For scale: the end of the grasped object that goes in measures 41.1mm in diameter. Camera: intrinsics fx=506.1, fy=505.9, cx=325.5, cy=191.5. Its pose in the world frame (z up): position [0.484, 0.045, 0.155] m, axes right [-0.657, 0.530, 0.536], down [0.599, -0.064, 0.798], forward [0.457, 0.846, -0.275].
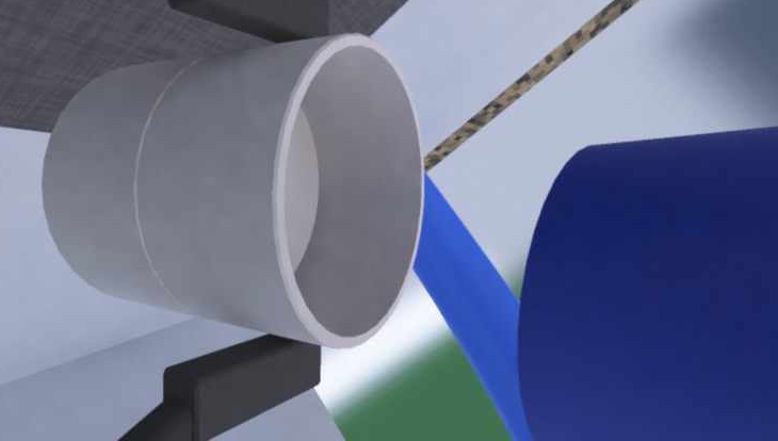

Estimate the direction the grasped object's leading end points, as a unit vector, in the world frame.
[0.75, 0.26, -0.60]
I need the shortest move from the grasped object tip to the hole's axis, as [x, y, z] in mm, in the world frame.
[-8.1, 3.5, -10.0]
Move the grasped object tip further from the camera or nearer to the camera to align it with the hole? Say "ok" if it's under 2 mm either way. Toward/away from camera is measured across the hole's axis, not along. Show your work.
Leading end at [590, 300], hole at [369, 192]
Gap along the axis ≈ 34.5 mm
Pushed straight in, it lands at [359, 270]
Its miss has a component of 3.4 px nearer to the camera
Scale that way ≈ 2.72 px/mm
Offset = 3.4 / 2.72 = 1.2 mm
So: ok
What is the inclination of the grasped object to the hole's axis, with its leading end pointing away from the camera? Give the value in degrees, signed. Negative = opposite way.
+15
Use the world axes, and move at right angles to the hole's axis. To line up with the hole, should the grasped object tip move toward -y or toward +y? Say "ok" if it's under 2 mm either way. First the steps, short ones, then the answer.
Move toward the bottom of the picture ≈ -13.3 mm, along [0.62, -0.17, 0.77]
Move further from the camera ≈ 1.2 mm, along [0.11, 0.99, 0.13]
y: -13.3 × -0.17 + 1.2 × 0.99 = 3.4 mm
So: +y
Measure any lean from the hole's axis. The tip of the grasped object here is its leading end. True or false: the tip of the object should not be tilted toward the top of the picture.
True
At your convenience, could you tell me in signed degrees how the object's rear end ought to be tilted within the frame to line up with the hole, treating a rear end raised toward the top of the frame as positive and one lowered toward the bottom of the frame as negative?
+2°
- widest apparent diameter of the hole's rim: 291 px
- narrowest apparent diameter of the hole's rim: 136 px
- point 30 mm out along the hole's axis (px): [560, 199]
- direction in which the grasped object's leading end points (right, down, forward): [-0.68, -0.05, 0.73]
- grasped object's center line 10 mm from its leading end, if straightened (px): [683, 313]
